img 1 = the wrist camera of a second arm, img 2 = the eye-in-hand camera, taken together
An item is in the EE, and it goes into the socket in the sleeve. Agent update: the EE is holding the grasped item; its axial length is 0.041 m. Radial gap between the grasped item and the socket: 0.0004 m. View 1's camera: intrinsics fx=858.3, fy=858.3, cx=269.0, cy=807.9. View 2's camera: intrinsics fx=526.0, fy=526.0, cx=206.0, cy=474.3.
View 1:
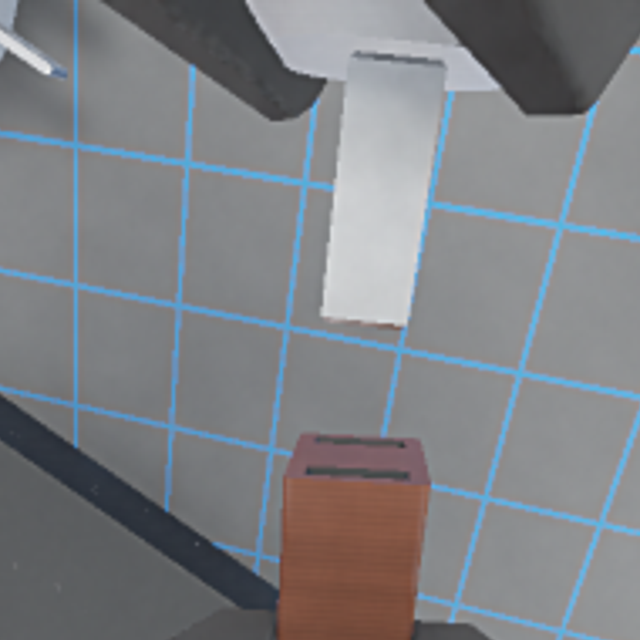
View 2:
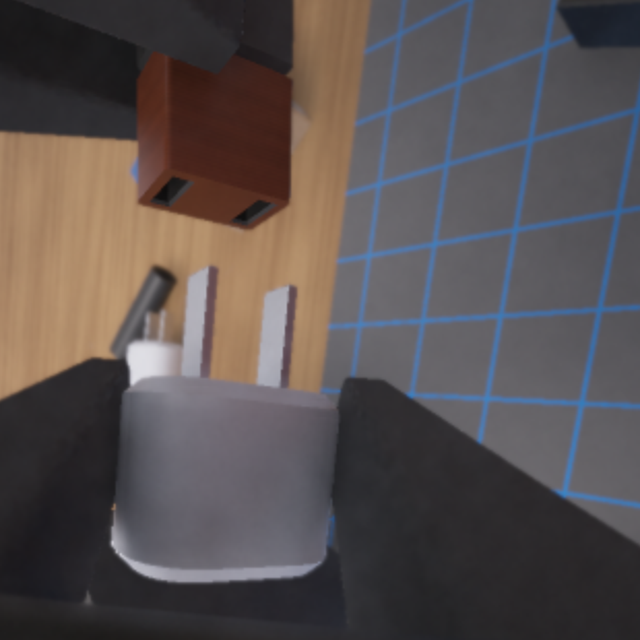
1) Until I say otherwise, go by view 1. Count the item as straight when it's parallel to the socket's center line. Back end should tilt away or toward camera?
away

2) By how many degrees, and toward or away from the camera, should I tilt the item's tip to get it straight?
2.8 degrees, toward the camera.

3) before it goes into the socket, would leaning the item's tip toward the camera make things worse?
no

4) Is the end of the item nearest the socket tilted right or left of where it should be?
left

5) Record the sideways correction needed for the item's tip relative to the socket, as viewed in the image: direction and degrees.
Right, 3.4°

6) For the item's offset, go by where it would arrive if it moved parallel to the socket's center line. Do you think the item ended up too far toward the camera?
No

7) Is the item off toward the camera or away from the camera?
away from the camera

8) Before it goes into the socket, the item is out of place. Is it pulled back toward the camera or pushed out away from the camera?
Pushed out
